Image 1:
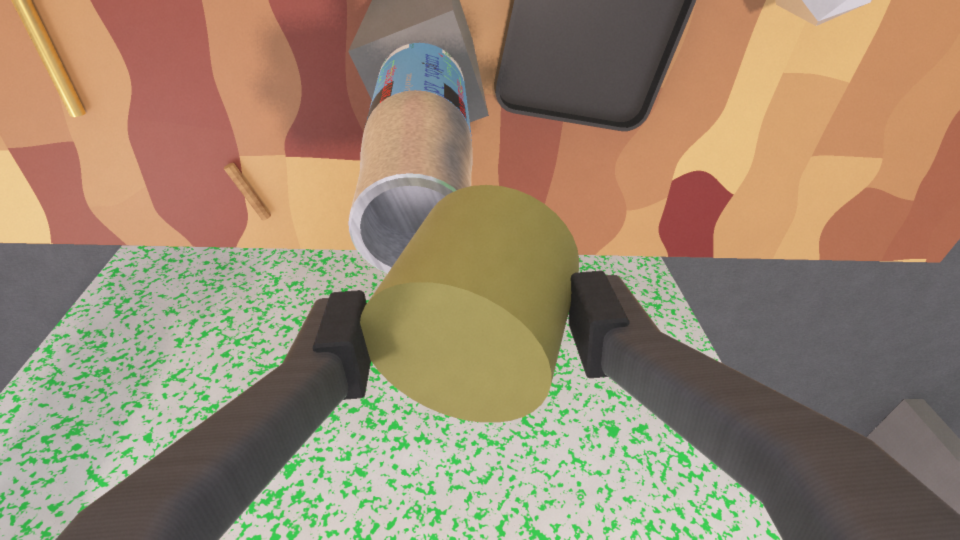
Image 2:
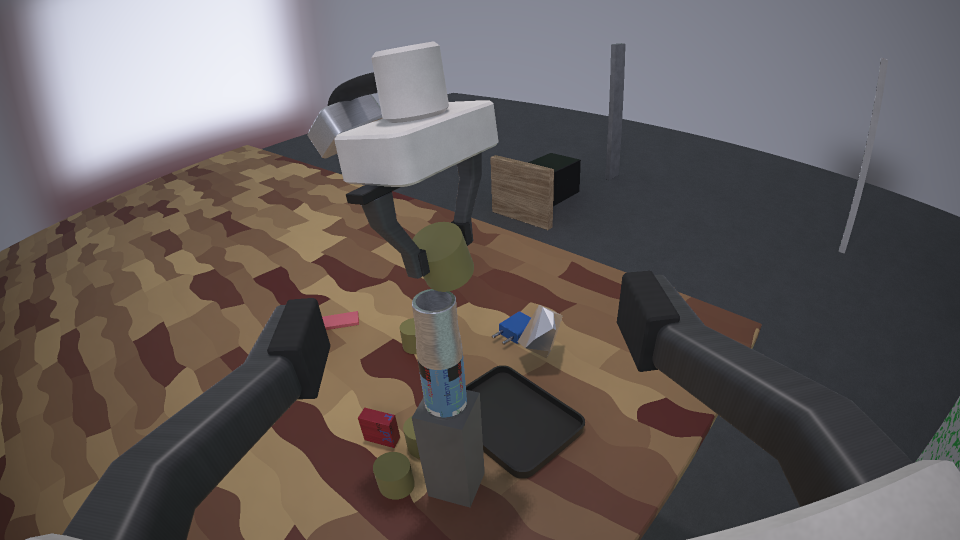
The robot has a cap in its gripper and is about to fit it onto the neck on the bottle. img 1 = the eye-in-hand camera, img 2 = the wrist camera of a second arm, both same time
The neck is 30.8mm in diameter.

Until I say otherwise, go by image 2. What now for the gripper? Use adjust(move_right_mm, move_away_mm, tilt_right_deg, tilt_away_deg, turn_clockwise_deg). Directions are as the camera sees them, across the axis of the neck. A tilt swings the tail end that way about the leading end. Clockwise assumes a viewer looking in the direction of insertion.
adjust(-12.8, -15.1, 14, 16, 0)
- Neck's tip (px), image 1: (412, 231)
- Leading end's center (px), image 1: (498, 255)
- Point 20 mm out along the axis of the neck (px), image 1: (409, 284)
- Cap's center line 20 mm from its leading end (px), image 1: (471, 315)
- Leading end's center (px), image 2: (449, 271)
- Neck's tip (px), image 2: (433, 300)
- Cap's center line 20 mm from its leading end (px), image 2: (441, 252)
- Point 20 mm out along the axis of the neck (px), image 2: (431, 275)
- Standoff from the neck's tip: 13 mm
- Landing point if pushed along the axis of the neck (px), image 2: (450, 286)
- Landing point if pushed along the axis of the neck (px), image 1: (493, 224)
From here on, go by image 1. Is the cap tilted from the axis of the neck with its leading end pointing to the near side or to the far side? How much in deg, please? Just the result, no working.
1° to the near side
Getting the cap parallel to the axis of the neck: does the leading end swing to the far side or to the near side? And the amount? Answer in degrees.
1° to the far side
